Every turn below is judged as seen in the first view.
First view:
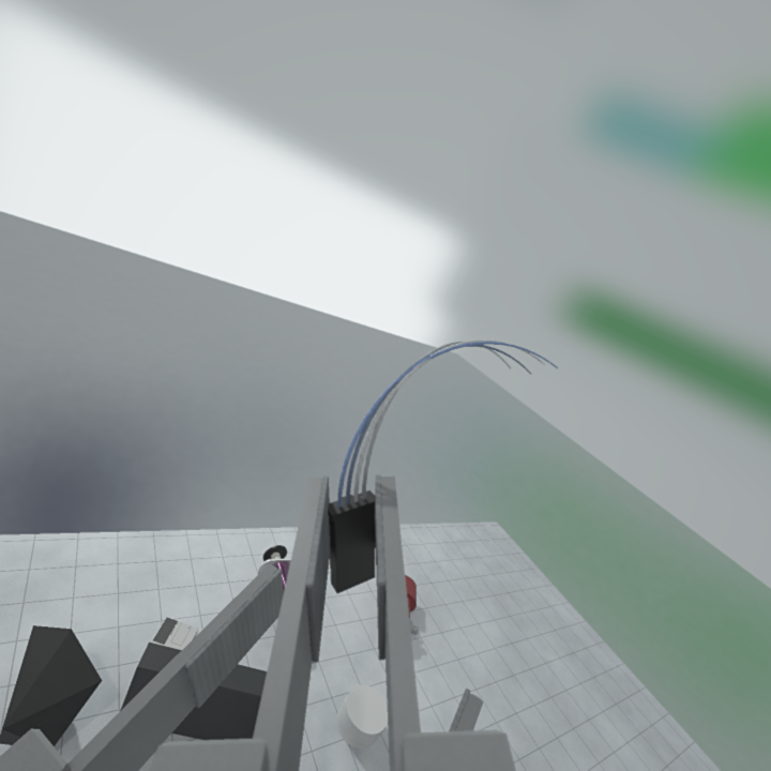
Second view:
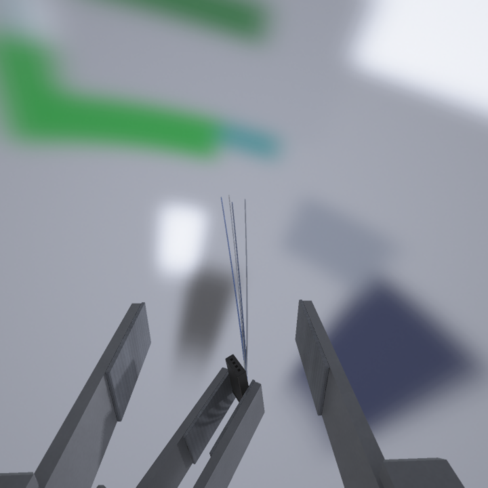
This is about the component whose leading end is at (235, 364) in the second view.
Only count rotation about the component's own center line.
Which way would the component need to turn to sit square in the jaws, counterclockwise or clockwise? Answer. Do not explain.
Clockwise
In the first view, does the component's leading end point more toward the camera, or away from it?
Away
